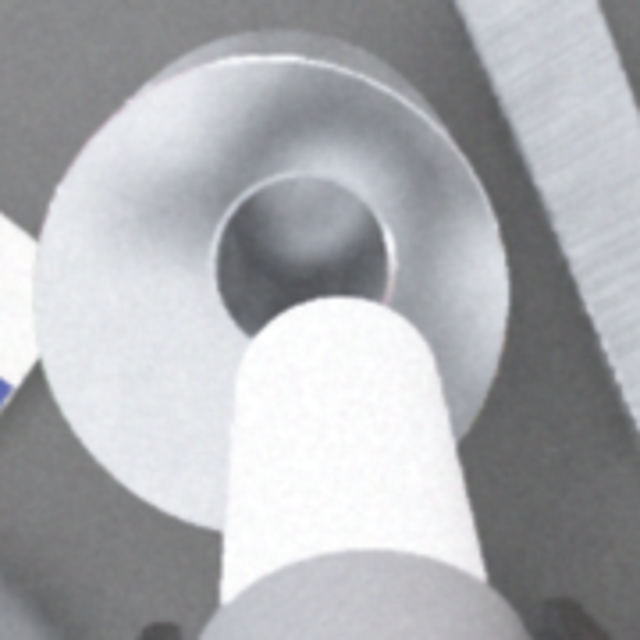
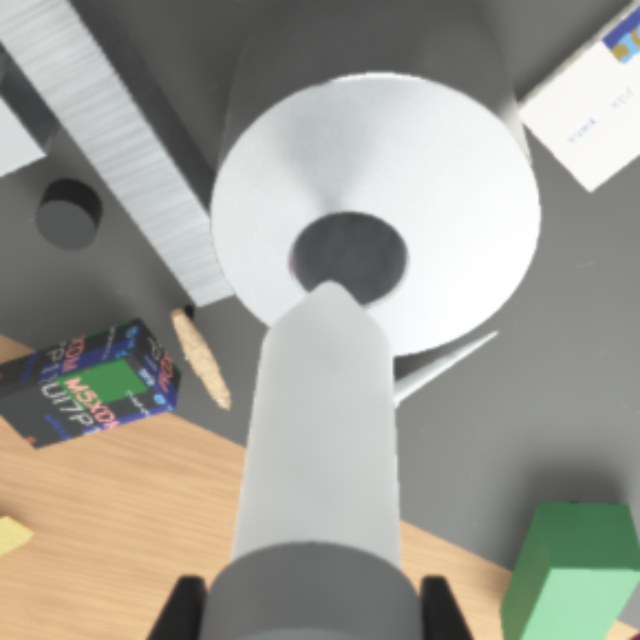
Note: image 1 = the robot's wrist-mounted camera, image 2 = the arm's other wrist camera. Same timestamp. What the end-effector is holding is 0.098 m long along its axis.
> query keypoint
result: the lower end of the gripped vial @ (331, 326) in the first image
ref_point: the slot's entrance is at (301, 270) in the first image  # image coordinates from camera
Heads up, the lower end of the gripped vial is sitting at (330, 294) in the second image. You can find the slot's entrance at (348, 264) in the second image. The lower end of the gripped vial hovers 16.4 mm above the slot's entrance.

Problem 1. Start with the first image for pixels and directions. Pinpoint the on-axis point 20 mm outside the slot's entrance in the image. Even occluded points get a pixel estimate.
(300, 305)

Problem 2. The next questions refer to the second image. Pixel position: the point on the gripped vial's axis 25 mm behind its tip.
(326, 364)

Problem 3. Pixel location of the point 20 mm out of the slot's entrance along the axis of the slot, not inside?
(349, 320)

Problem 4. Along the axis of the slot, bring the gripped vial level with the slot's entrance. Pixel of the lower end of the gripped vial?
(331, 248)

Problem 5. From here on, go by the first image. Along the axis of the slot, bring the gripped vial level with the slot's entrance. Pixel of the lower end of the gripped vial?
(330, 297)

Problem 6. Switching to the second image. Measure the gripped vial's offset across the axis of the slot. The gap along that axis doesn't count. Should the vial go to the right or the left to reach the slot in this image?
The right

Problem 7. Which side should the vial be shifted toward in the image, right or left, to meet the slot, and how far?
Right, 4.1 mm

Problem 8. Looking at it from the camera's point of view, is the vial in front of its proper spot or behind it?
front

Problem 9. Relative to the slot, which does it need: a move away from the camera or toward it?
away

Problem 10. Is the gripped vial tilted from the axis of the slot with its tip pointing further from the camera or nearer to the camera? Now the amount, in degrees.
7° further

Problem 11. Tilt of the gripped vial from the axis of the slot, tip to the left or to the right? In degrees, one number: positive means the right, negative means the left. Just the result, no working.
1

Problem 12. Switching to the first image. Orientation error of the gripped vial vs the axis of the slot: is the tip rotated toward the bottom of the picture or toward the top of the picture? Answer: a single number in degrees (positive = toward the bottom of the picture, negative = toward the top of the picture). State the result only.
-7

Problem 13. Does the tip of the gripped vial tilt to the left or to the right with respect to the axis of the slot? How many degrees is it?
1° left
